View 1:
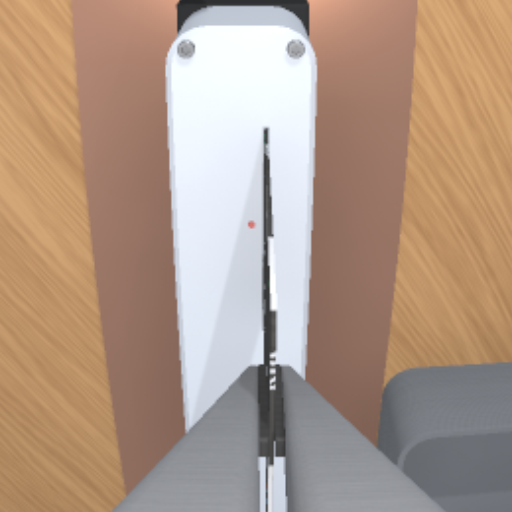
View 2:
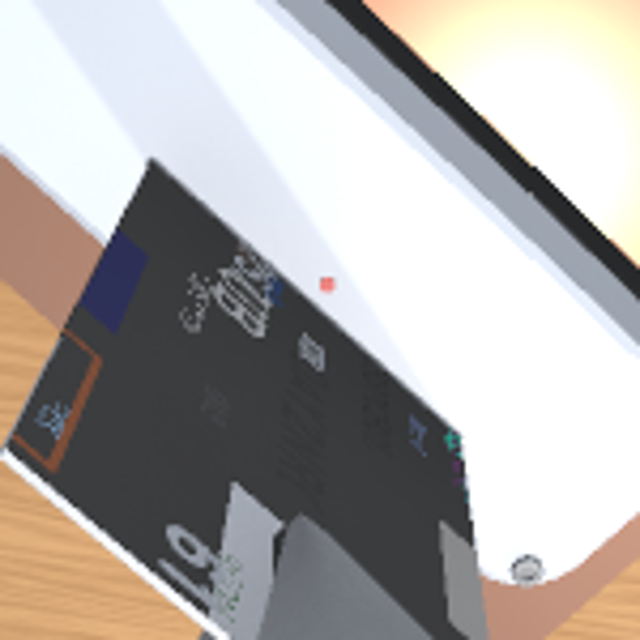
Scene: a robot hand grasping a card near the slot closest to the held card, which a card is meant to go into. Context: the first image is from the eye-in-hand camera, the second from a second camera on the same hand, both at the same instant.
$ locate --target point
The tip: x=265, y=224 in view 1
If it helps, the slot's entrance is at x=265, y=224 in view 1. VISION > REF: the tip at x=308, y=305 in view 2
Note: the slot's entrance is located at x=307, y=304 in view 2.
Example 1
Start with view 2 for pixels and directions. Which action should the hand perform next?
It's lined up and straight, so guide it straight in.
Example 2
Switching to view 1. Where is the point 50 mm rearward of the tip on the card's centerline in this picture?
x=268, y=327
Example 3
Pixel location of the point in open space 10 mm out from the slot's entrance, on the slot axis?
x=265, y=241
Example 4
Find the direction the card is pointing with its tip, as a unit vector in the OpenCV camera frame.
[0.00, -0.41, 0.91]
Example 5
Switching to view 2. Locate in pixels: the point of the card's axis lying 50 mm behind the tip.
x=292, y=476
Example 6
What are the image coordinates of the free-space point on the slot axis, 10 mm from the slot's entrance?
x=304, y=331
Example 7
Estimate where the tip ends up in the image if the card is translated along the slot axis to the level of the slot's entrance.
x=308, y=305
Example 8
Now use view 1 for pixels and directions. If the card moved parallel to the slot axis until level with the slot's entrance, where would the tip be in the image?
x=265, y=223
